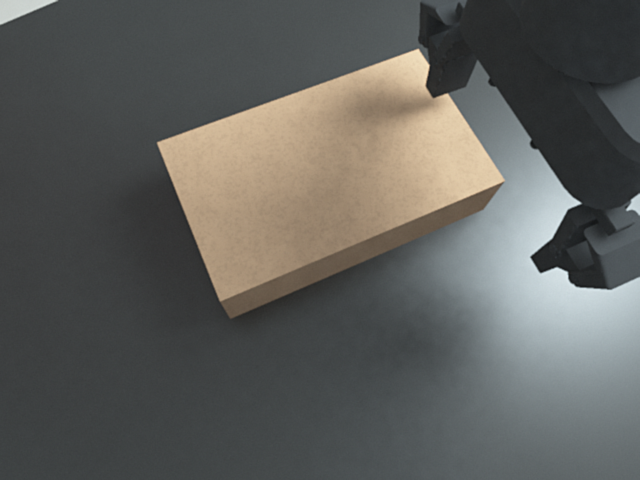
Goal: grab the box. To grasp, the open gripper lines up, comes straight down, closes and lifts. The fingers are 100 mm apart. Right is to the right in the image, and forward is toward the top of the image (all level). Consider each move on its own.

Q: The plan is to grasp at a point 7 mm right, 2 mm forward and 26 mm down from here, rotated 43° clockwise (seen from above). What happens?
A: It slips out as the fingers close.

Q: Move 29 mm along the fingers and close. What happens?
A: A finger hits the box on the way in.

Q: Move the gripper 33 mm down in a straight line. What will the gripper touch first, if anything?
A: The box
